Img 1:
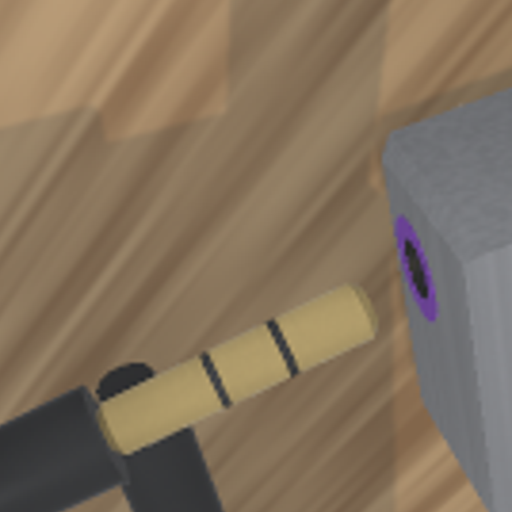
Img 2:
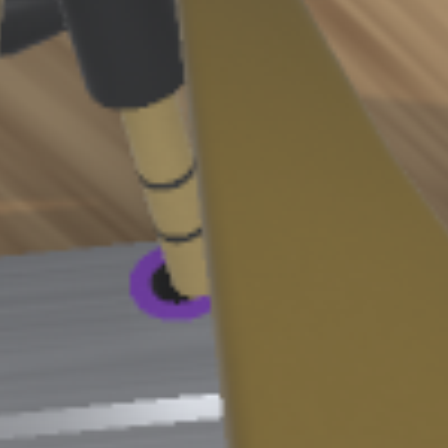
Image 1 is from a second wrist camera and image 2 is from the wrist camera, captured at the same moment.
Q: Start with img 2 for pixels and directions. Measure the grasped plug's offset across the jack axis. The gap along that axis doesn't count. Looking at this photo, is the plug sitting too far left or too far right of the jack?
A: It's sitting too far right.
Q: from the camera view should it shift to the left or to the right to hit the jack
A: to the left
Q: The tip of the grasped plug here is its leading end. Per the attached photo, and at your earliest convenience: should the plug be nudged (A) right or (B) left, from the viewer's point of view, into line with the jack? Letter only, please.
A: B
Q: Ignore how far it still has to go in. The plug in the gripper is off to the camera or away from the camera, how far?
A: To the camera, 7 mm.
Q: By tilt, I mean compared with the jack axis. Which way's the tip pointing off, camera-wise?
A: Away from the camera.
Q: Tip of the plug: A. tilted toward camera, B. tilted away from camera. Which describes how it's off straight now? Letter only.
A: B
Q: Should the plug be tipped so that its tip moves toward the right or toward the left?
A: Its tip should move toward the left.
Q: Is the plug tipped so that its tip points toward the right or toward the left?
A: Its tip points toward the right.
